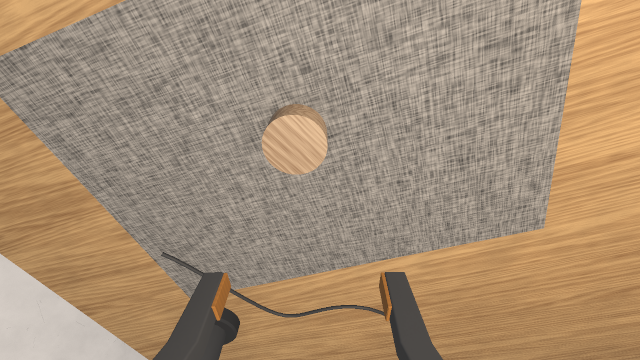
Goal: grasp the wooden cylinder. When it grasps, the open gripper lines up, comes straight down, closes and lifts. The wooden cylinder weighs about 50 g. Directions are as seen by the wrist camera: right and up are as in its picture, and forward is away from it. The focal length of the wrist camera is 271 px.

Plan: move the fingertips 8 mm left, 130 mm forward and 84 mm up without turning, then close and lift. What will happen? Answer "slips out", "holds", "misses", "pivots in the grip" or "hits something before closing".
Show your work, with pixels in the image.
Open fingertips: (267, 136) and (339, 135)
Their height above the table: 21 mm
Way in: a finger hits the wooden cylinder at (265, 144).
Answer: hits something before closing

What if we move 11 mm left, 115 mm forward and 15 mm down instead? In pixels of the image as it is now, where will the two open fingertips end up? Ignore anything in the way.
(260, 248) and (336, 247)

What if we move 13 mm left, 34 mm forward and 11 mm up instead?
(226, 238) and (342, 237)
